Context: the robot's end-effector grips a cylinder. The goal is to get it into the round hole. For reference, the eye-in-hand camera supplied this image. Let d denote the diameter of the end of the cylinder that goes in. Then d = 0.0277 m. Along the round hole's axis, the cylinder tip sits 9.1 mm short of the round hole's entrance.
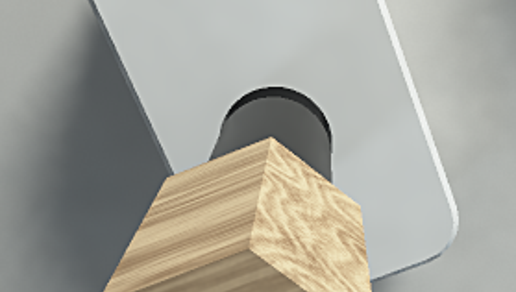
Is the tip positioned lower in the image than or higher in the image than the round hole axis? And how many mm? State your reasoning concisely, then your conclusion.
Tip at (274, 152), round hole at (275, 143)
Gap along the axis ≈ 9.1 mm
Pushed straight in, it lands at (275, 143)
Its miss has a component of 0.5 px up in the image
Scale that way ≈ 3.89 px/mm
Offset = 0.5 / 3.89 = 0.1 mm
Final answer: Higher, 0.1 mm
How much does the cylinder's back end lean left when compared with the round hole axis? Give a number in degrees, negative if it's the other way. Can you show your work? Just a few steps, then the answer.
Tip at (274, 152)
50 mm back along its center line: (263, 212)
If it were straight, that would be at (264, 212)
The difference has a component of 1.3 px left
At about 5.05 px/mm, that's 1.3 / 5.05 = 0.3 mm
Its back end leans asin(0.3 / 50) = 0° that way
Final answer: 0
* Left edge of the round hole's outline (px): (219, 144)
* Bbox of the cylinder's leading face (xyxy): [226, 103, 322, 198]
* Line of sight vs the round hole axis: 13°
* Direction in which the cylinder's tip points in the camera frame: [-0.01, -0.39, 0.92]
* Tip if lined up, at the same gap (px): (274, 152)
